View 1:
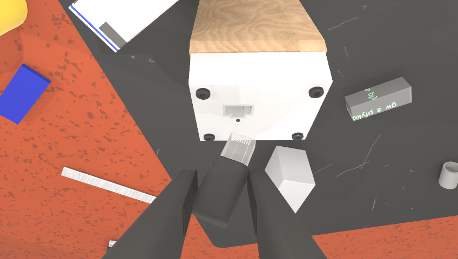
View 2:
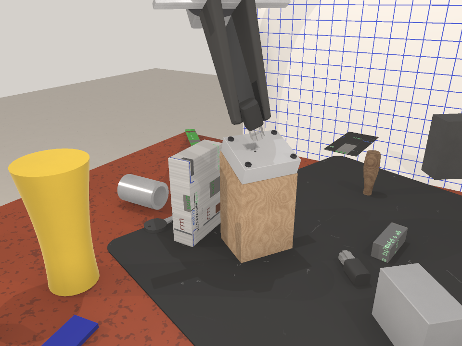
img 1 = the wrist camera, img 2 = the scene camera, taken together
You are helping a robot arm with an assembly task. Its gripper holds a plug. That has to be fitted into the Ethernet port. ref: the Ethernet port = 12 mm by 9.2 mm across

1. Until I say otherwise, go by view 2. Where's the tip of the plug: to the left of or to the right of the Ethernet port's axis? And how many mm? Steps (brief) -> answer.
Tip at [257, 137], Ethernet port at [251, 146]
Gap along the axis ≈ 13.2 mm
Pushed straight in, it lands at [255, 148]
Its miss has a component of 4.5 px right
Scale that way ≈ 1.06 px/mm
Offset = 4.5 / 1.06 = 4.2 mm
So: 4.2 mm right
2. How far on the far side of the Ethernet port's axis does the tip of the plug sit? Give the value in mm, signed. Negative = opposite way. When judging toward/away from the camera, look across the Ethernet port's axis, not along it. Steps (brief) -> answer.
View 2: tip at [257, 137], Ethernet port at [251, 146]
View 1: tip at [243, 139], Ethernet port at [238, 110]
Let g be the gap along the axis, d the offset away from view 2's camera, and s the offset to the right in view 2
s ≈ 4.2 mm
In view 2 it looks 9.1 mm out along the axis: 0.8 g + 0.59 d = 9.1
In view 1 it looks 13.5 mm out along the axis: 0.83 g - 0.45 d + 0.33 s = 13.5
Solving: g = 13.2 mm, d = -2.5 mm
So: -2.5
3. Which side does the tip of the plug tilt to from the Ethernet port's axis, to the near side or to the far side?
Far side
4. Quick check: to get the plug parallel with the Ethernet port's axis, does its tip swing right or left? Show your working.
Tip at [257, 137]
30 mm back along its center line: [250, 111]
If it were straight, that would be at [263, 109]
The difference has a component of 13.0 px left
At about 1.15 px/mm, that's 13.0 / 1.15 = 11.3 mm
Its back end leans asin(11.3 / 30) = 22° that way, so its tip points right
So: Left
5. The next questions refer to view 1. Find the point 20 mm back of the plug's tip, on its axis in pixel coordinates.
[227, 176]
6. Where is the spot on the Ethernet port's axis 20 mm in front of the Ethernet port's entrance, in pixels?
[239, 149]
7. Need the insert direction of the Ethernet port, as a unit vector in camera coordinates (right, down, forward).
[-0.01, -0.86, 0.50]
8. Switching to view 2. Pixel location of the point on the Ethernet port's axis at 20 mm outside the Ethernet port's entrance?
[254, 128]
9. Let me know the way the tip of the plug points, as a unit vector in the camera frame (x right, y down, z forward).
[0.26, 0.69, 0.68]
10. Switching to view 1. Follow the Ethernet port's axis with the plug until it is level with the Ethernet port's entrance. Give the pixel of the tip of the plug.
[242, 115]
